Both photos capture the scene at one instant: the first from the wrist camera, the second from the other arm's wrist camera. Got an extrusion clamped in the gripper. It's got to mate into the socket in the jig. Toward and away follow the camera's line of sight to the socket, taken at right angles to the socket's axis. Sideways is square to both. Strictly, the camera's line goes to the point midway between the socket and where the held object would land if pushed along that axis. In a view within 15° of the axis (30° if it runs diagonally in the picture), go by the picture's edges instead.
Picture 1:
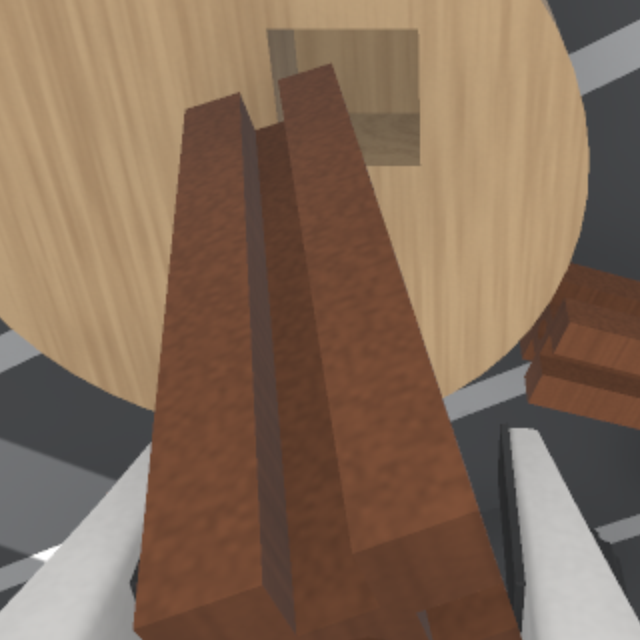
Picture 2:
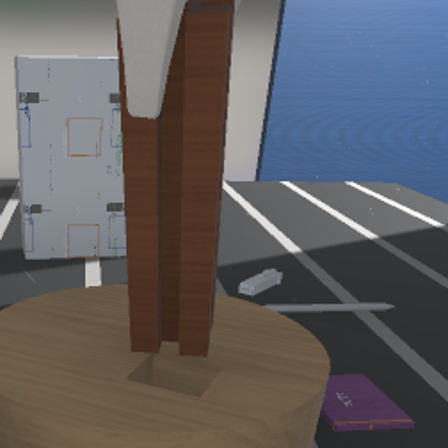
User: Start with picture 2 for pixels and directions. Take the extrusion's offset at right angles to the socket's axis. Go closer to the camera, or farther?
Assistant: Closer.

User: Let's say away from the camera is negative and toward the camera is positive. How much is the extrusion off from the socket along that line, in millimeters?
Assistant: -9.1 mm

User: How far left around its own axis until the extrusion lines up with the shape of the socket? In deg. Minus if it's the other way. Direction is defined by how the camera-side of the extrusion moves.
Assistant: +14

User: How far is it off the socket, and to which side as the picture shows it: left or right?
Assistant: 1.6 mm to the left

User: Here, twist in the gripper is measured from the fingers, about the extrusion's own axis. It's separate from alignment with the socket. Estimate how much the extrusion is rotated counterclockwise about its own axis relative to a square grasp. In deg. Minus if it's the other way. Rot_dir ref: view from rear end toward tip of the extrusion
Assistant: +14

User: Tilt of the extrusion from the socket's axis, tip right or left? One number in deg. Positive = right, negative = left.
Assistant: +4

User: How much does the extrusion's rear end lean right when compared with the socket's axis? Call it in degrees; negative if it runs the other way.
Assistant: -4

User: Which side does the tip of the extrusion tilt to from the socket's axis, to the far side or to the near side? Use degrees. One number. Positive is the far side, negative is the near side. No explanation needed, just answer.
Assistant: +12

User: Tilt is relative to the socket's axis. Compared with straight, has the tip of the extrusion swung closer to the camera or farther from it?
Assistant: farther

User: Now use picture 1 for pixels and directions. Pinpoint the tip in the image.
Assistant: (285, 152)

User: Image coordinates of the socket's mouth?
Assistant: (347, 101)

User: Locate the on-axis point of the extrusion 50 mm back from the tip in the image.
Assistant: (320, 394)

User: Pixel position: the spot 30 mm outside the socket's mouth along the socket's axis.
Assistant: (321, 205)

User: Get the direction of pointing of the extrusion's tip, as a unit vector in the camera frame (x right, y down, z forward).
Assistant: [-0.22, -0.55, 0.80]

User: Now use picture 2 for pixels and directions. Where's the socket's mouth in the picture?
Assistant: (175, 372)

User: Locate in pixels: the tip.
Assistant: (173, 332)

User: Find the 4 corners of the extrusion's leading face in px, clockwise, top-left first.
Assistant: (143, 310), (214, 314), (207, 357), (130, 351)

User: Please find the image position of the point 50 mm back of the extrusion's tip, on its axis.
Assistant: (176, 141)

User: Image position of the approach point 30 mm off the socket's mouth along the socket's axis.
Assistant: (186, 260)

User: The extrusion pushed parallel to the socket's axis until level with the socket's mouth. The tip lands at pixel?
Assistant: (171, 357)

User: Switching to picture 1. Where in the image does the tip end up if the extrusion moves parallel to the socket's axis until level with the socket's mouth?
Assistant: (293, 129)

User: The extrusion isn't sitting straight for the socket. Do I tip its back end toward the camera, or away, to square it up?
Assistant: Away

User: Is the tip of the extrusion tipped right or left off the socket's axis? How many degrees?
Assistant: left, 12°
